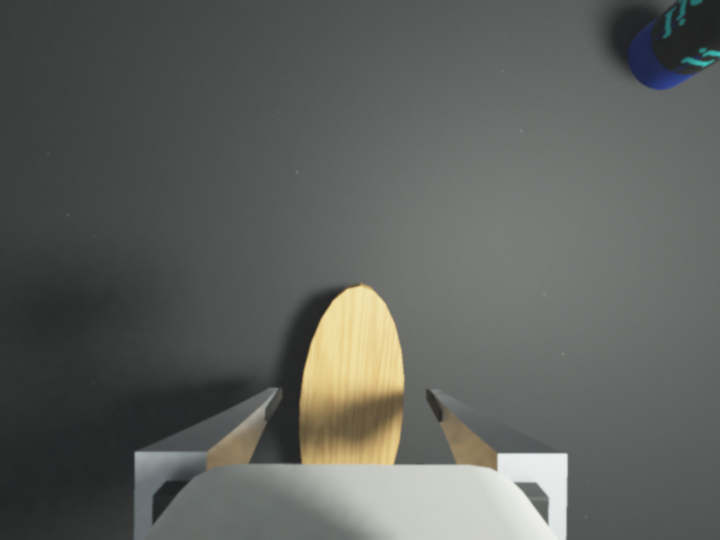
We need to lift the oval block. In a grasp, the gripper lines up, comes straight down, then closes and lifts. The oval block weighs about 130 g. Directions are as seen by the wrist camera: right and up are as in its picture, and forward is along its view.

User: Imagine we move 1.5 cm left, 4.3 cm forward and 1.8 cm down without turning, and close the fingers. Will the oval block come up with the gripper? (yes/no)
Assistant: no

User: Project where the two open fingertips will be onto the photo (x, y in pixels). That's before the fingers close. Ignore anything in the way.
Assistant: [278, 391] and [389, 392]
